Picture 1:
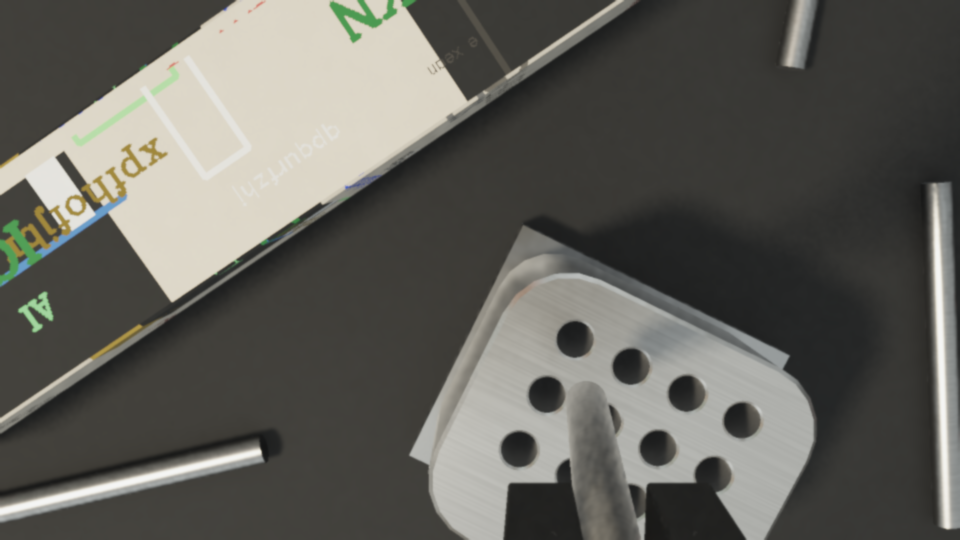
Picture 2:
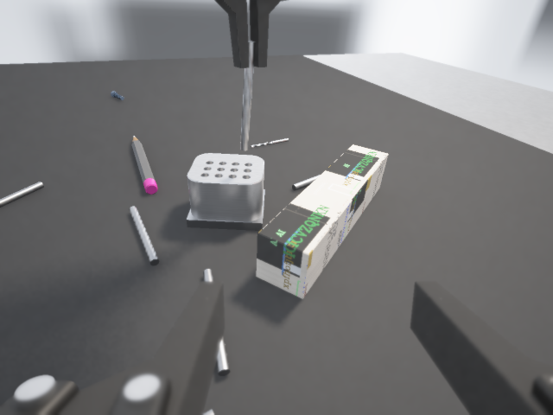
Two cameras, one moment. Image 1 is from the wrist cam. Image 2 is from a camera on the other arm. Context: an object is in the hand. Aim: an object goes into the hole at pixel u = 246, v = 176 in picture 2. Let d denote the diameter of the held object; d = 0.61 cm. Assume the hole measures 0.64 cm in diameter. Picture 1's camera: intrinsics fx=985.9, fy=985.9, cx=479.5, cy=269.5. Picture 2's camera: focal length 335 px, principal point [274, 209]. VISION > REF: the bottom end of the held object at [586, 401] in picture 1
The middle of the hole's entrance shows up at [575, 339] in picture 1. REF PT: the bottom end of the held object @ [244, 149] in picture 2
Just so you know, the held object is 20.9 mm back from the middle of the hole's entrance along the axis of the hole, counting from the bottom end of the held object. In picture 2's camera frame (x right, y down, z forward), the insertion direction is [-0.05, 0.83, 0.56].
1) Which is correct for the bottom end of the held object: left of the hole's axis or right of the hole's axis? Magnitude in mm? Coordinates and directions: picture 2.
2 mm left

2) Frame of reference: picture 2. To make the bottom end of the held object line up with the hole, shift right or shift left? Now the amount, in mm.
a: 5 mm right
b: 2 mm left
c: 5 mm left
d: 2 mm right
d

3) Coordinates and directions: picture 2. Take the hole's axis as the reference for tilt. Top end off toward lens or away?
away

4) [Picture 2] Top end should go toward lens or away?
toward

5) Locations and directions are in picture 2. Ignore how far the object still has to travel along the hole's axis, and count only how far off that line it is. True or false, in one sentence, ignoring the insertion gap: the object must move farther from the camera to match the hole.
False, it must not move farther from the camera.

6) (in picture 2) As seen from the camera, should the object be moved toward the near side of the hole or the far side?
near

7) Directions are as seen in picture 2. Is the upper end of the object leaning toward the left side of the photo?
No

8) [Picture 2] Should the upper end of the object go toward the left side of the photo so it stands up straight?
Yes

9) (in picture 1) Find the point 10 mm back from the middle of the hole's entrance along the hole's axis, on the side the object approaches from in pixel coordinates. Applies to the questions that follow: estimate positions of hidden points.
[581, 351]

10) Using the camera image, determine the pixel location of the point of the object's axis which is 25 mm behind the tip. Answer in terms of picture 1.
[594, 451]

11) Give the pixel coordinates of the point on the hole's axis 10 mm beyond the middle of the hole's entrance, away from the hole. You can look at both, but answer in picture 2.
[246, 165]

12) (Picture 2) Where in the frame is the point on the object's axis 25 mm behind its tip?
[246, 116]

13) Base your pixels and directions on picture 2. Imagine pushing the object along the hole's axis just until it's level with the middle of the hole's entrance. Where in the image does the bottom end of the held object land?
[244, 173]

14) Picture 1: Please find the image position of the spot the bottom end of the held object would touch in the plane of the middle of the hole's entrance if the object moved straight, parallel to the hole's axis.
[573, 371]
